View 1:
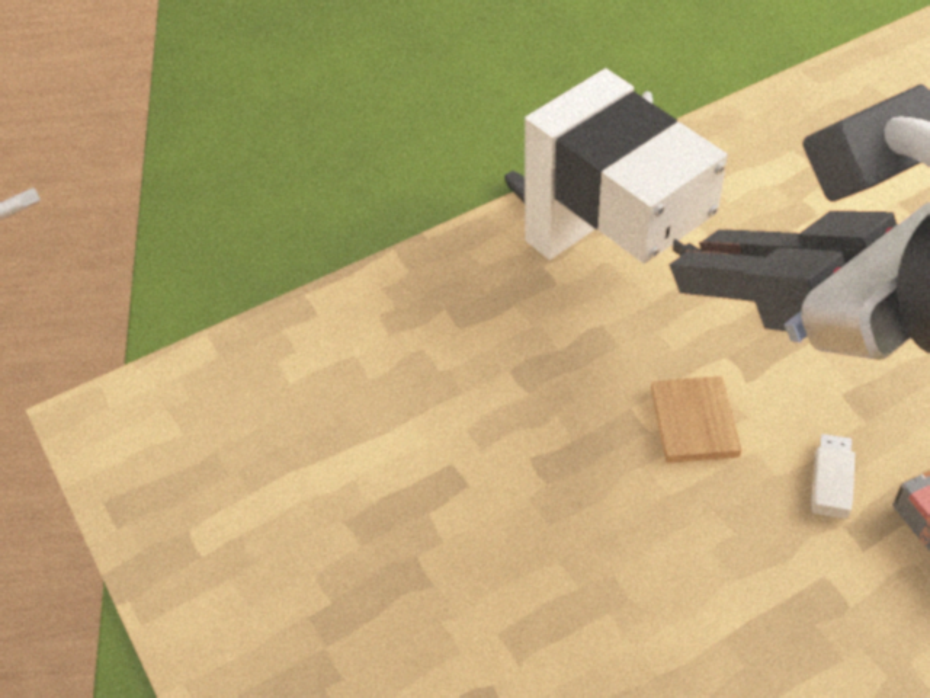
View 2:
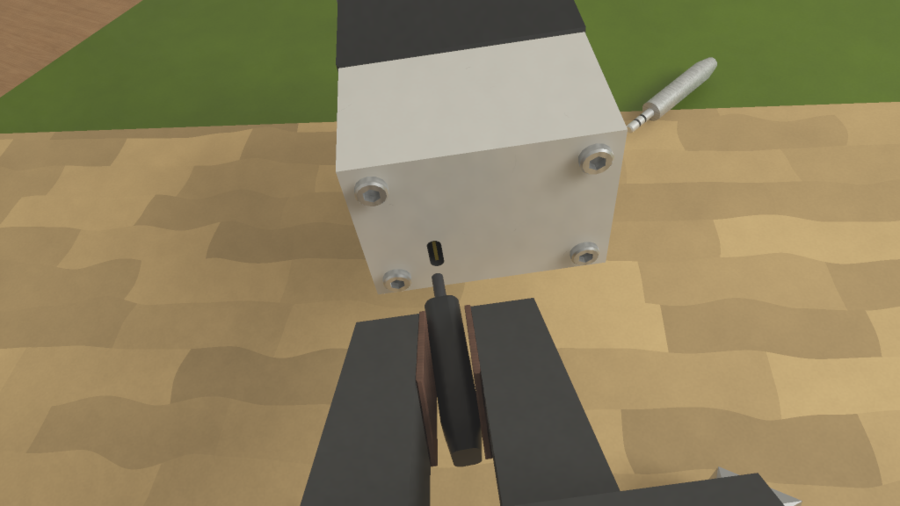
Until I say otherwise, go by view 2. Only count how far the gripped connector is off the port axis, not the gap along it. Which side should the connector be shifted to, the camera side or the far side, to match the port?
The camera side, 4.6 mm.

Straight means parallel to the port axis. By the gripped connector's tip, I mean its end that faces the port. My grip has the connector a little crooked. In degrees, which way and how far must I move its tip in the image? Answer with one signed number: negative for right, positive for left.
-2°

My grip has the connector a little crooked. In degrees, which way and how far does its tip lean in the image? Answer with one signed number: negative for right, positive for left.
2°

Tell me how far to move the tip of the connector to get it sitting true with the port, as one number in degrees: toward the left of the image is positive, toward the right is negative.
-2°

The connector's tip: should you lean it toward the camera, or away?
toward

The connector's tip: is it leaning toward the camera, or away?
away
